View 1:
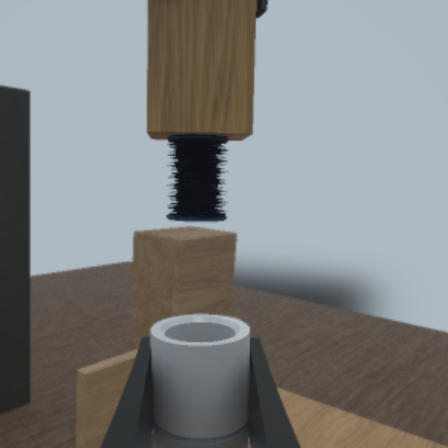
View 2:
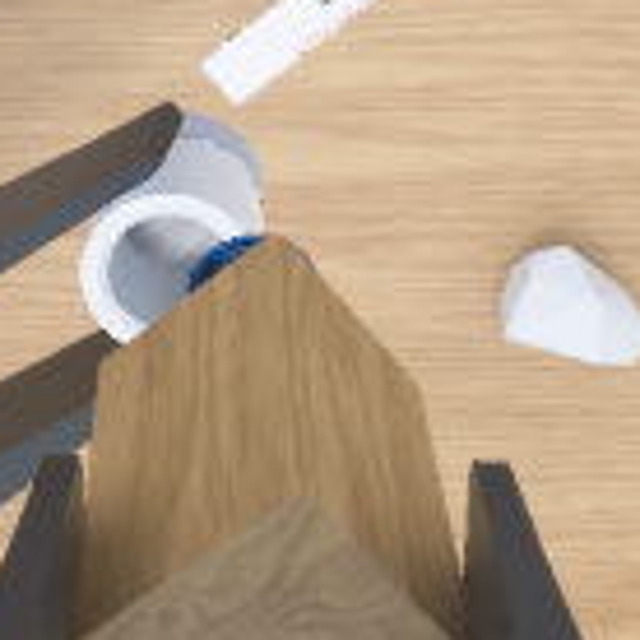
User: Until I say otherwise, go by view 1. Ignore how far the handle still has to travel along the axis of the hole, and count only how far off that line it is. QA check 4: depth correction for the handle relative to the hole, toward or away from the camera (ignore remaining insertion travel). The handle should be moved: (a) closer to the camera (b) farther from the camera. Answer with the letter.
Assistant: a

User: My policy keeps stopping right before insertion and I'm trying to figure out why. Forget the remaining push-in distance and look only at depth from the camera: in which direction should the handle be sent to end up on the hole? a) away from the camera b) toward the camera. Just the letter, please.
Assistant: b

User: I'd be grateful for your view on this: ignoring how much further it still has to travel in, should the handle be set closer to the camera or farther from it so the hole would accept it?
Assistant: closer

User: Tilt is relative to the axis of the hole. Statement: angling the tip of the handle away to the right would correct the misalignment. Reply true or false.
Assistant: true

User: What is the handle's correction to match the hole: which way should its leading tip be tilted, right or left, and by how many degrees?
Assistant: Right, 2 degrees

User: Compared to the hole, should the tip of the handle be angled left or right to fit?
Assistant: Right.

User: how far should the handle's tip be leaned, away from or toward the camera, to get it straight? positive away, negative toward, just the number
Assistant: +2°

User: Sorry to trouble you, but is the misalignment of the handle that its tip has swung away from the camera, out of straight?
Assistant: No

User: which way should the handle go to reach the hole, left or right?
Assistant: right

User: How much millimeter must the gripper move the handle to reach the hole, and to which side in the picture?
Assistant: 0.6 mm to the right
